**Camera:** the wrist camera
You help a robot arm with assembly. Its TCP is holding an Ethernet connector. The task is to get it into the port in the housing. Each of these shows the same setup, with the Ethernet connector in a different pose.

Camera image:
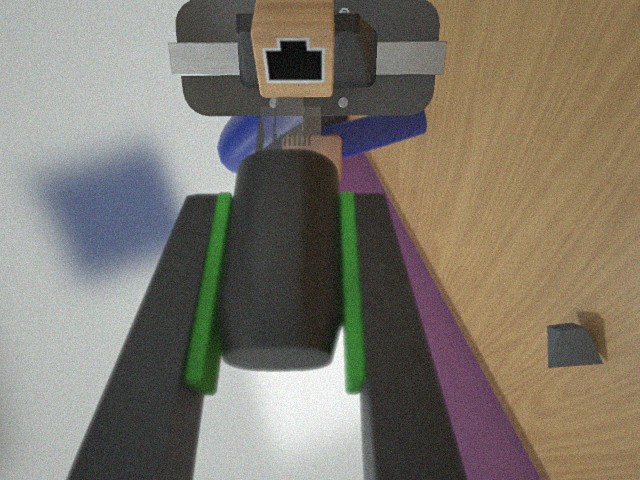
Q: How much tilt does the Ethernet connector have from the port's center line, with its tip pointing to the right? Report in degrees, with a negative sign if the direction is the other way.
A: 0
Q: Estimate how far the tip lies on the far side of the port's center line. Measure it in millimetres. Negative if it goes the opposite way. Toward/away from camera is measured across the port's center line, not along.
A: 0

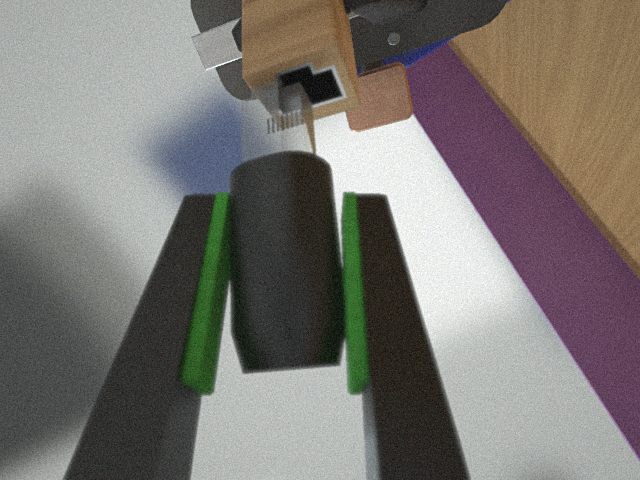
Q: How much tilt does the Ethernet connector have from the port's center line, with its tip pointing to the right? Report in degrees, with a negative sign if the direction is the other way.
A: 0
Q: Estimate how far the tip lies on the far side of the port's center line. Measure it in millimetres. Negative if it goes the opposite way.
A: 2

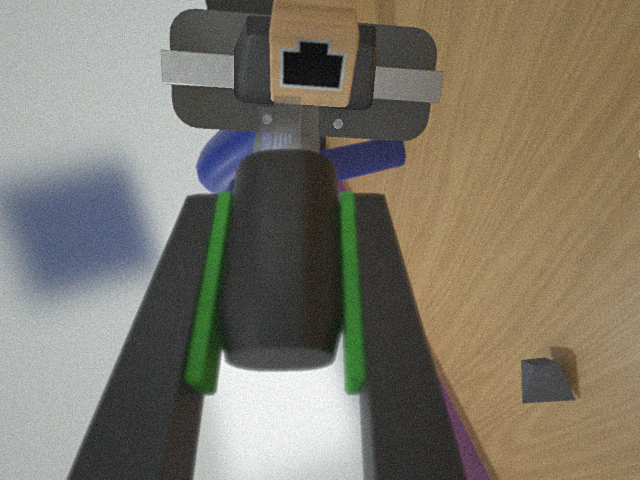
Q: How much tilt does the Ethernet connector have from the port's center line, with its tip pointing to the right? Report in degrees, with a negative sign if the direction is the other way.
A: -1
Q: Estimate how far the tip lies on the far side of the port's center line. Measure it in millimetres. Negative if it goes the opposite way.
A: 4

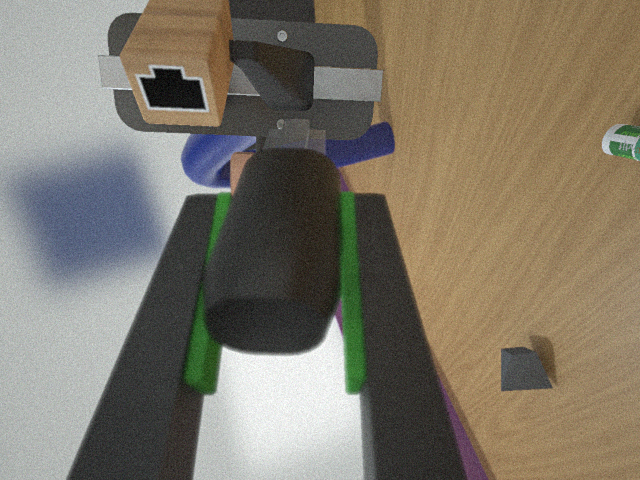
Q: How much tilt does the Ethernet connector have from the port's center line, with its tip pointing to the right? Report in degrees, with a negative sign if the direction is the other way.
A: 7

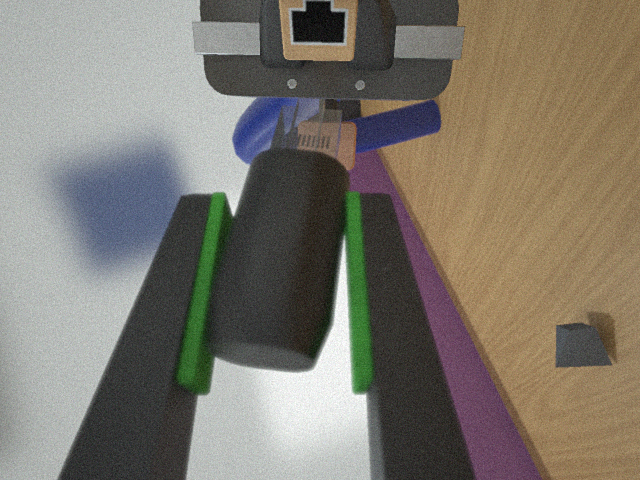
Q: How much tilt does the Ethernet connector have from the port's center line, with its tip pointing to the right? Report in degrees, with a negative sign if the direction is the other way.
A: 5
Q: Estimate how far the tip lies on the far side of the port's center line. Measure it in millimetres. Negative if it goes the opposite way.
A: 3

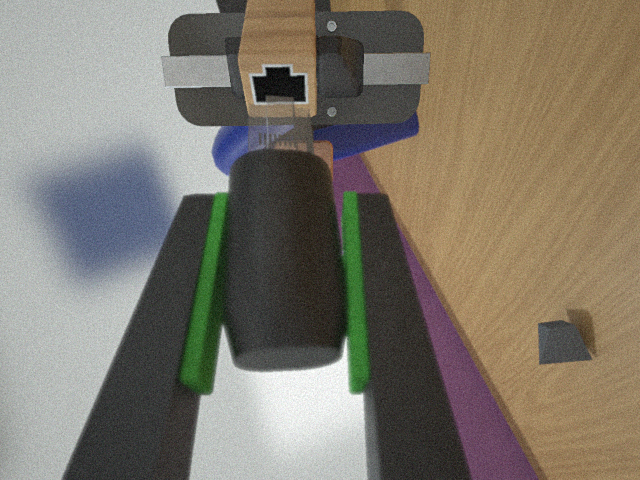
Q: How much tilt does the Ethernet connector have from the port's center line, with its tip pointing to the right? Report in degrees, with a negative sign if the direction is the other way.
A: -4
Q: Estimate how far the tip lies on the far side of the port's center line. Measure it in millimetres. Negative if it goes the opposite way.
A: -7

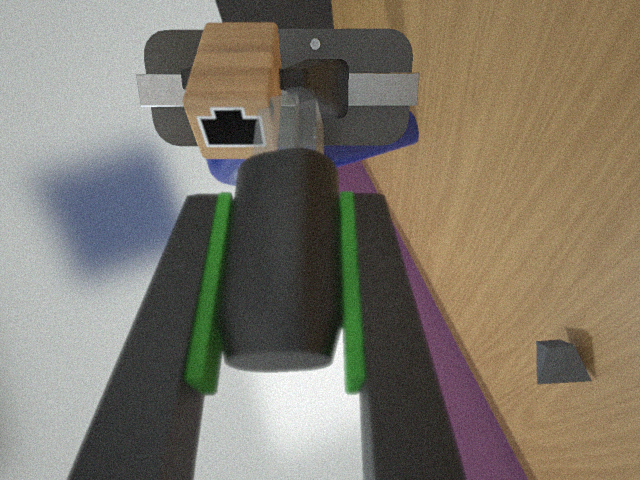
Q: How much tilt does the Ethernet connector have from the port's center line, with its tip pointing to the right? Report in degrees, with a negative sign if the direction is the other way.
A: -1
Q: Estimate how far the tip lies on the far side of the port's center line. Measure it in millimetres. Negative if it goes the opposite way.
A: -10

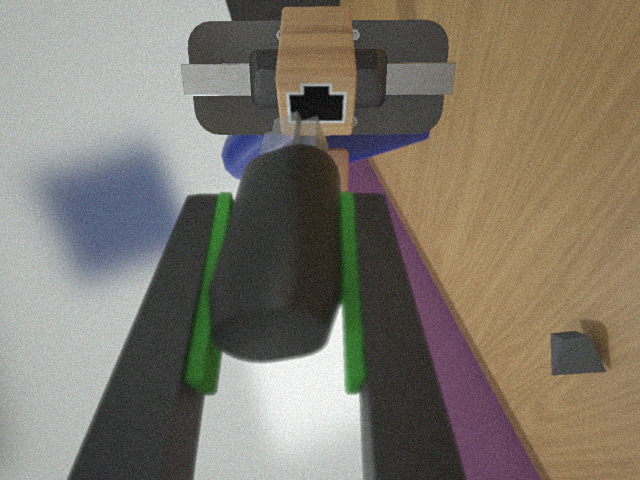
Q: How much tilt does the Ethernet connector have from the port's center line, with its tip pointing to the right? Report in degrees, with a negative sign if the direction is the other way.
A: 2
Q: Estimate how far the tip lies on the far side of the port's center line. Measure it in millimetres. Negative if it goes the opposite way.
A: -2
